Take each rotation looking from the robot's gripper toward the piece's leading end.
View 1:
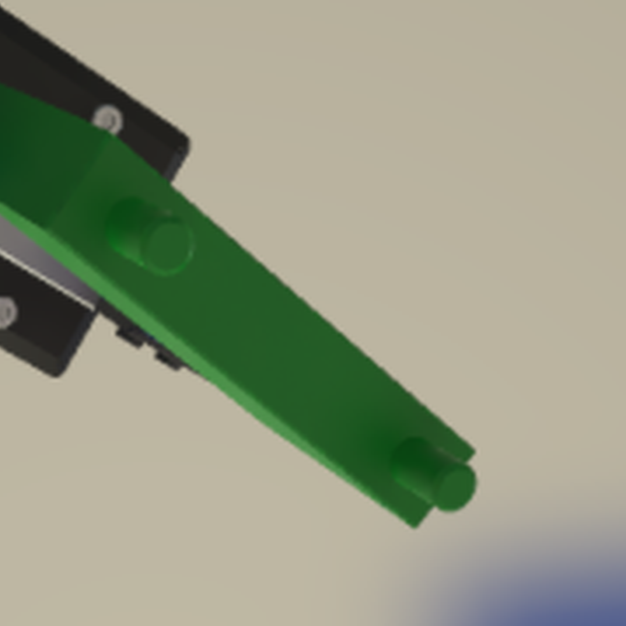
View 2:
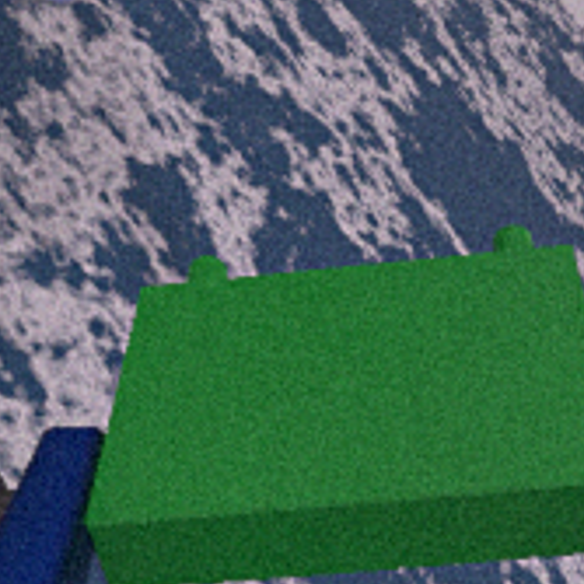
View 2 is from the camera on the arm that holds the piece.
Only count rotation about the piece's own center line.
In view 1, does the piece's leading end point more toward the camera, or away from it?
Toward
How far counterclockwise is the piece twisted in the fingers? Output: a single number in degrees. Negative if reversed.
7
